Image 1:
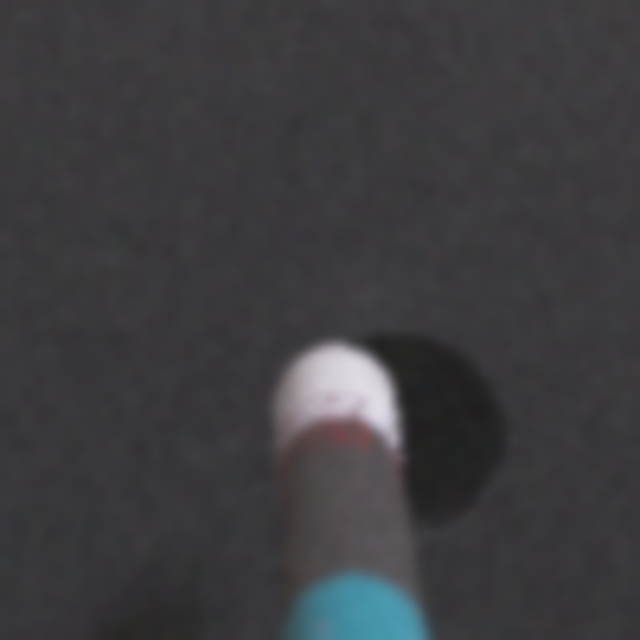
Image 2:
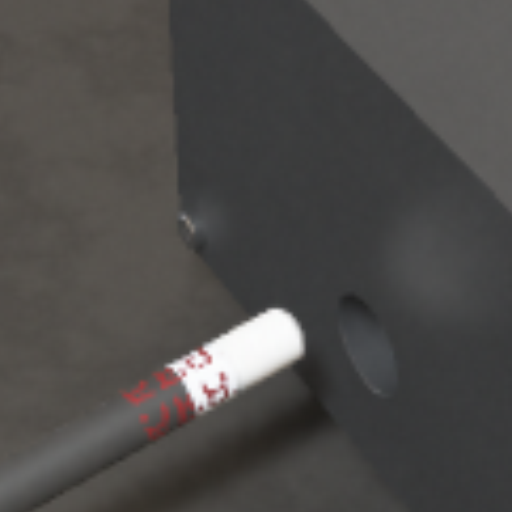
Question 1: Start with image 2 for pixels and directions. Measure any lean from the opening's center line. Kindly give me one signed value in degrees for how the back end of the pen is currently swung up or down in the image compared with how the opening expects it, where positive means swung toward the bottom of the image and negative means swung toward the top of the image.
+5°

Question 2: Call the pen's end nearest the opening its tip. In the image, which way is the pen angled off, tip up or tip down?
Tip up

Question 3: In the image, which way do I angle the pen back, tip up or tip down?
Tip down

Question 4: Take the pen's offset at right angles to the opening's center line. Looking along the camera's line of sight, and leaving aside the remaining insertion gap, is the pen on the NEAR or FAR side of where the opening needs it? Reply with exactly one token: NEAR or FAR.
FAR

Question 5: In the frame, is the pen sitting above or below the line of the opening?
Above

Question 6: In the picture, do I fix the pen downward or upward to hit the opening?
Fix it downward in the picture.
